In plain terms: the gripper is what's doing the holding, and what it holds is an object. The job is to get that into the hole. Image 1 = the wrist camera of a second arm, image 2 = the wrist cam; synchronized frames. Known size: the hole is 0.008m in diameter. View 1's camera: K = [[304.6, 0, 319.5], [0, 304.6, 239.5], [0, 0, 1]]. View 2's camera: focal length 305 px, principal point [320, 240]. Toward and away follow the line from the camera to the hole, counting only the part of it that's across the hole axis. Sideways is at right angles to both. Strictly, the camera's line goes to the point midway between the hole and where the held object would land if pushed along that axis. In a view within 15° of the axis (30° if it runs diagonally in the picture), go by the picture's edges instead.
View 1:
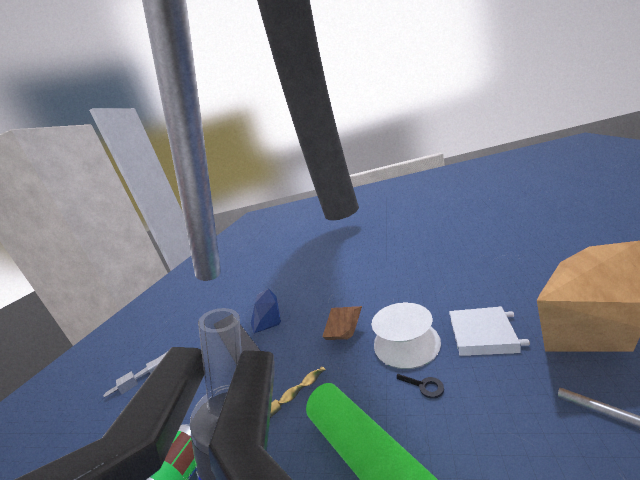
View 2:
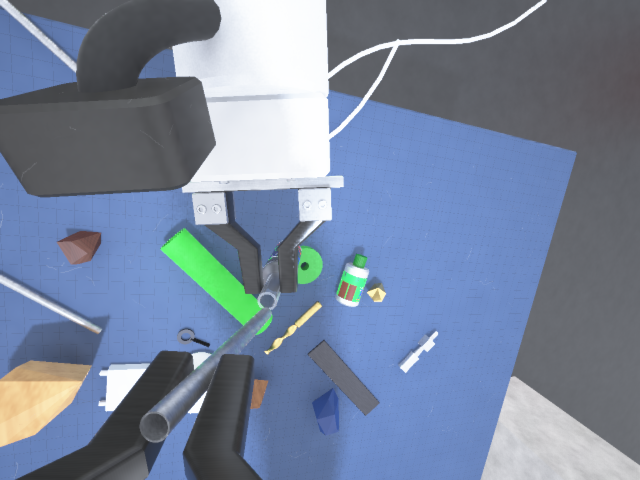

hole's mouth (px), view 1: [219, 319]
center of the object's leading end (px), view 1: [208, 272]
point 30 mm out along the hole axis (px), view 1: [209, 215]
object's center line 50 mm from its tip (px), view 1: [171, 43]
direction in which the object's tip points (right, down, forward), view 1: [-0.09, 0.82, 0.57]
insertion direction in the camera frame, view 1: [-0.05, 0.93, 0.37]
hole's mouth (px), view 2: [267, 301]
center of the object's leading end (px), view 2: [265, 313]
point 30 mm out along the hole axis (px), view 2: [254, 329]
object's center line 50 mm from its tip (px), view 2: [228, 351]
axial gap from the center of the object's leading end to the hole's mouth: 14.5 mm
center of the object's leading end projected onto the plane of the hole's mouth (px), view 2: [270, 301]
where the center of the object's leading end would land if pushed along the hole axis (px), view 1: [212, 319]
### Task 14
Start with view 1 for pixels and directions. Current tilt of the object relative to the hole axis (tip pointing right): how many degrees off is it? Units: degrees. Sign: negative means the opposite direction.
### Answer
2
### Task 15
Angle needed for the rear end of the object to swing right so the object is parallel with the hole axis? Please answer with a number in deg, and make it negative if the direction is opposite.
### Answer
2
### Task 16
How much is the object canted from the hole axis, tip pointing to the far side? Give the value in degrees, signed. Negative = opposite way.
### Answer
13
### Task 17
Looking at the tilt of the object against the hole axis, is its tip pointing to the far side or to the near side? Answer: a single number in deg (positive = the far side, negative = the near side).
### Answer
13
